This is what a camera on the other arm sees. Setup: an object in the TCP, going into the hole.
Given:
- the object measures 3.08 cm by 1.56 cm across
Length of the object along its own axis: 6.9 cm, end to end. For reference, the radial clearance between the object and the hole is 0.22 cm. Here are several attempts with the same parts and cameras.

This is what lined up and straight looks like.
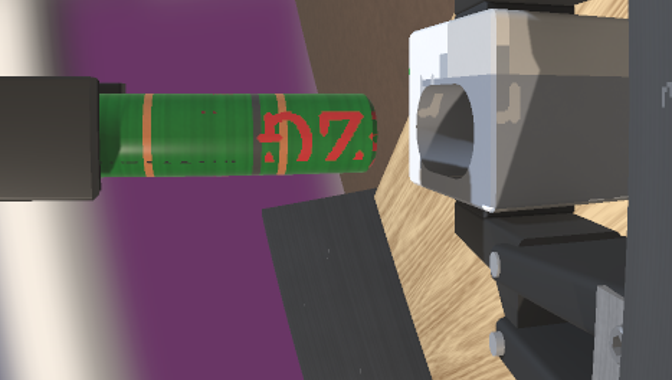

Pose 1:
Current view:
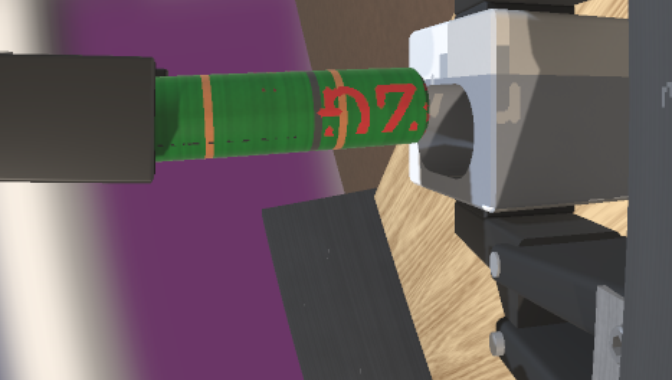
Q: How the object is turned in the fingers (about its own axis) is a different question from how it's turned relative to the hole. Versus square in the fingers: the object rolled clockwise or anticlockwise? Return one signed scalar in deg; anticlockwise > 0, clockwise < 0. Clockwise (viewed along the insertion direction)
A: -0.1
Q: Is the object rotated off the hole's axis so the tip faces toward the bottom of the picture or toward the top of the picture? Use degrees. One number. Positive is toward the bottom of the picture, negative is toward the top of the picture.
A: -2.8

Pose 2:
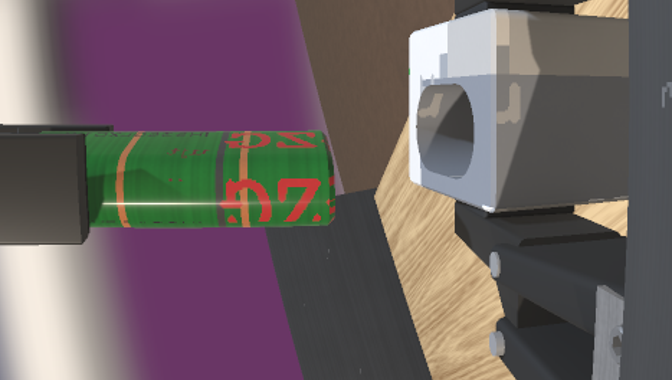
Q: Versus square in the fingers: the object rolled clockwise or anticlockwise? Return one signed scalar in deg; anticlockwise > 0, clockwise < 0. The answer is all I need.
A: -12.6
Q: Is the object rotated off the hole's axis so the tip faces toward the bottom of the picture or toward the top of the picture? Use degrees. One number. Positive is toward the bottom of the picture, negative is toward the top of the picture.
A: 0.3

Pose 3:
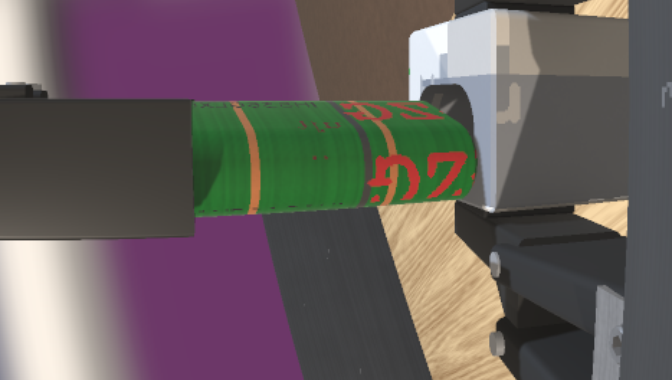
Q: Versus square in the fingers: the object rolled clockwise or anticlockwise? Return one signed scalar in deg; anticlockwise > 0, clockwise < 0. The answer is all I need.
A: -15.9
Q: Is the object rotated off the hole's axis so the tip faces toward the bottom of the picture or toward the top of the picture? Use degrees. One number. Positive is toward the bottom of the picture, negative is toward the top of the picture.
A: -0.5

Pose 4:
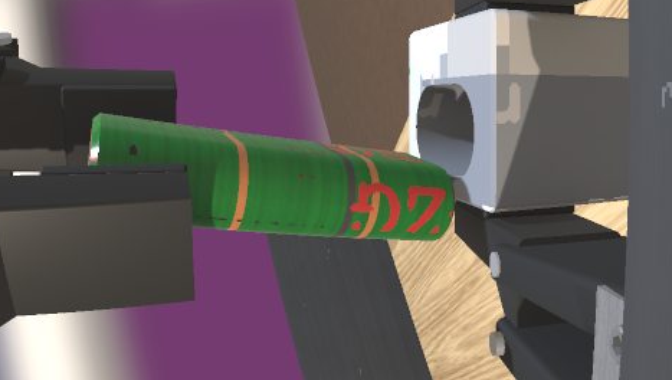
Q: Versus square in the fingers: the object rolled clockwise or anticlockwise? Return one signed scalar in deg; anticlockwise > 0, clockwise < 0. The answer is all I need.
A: 17.7
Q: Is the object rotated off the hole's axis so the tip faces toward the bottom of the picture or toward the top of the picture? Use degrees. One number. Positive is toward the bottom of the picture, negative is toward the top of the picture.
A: 7.0

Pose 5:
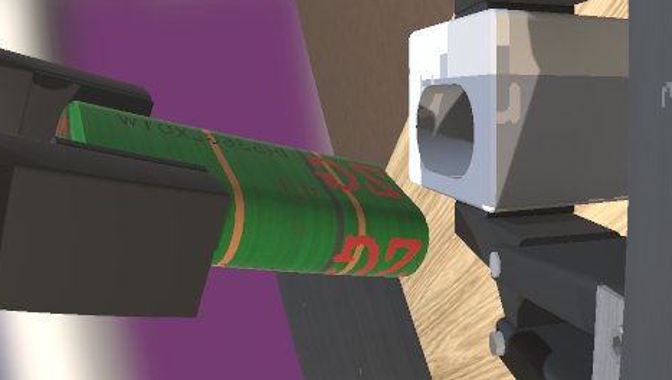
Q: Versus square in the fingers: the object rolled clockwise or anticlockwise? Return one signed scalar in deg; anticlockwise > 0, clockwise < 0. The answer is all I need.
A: -9.9
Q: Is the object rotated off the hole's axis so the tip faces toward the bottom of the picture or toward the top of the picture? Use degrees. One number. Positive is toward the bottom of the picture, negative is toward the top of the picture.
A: 9.4

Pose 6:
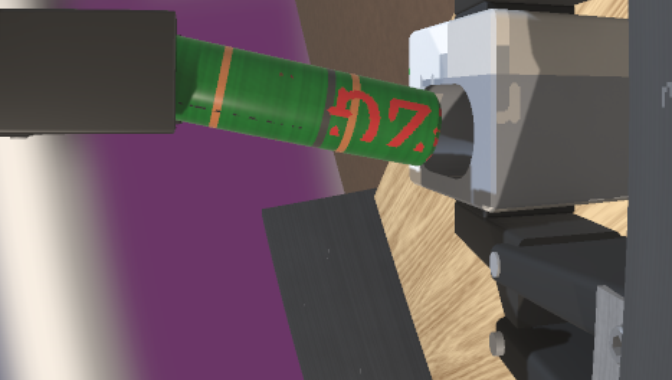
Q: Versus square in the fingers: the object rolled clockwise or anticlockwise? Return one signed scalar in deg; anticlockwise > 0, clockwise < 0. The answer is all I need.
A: 0.0
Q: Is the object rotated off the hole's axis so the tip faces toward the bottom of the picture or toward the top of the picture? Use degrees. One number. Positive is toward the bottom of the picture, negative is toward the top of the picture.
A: 11.5

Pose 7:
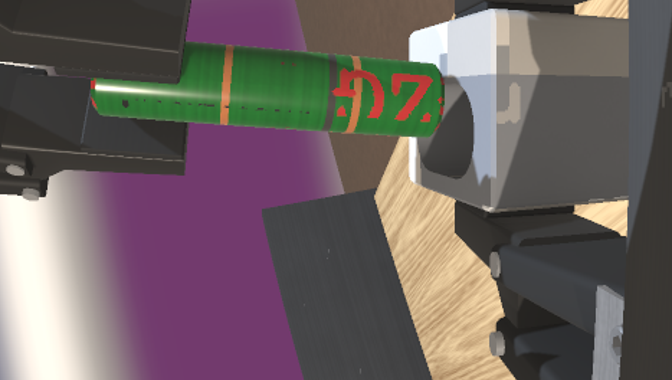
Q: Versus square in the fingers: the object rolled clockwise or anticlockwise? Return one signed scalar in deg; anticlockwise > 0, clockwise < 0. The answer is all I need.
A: -28.7
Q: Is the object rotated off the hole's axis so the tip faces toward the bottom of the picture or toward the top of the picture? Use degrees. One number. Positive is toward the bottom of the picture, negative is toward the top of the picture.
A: 4.3
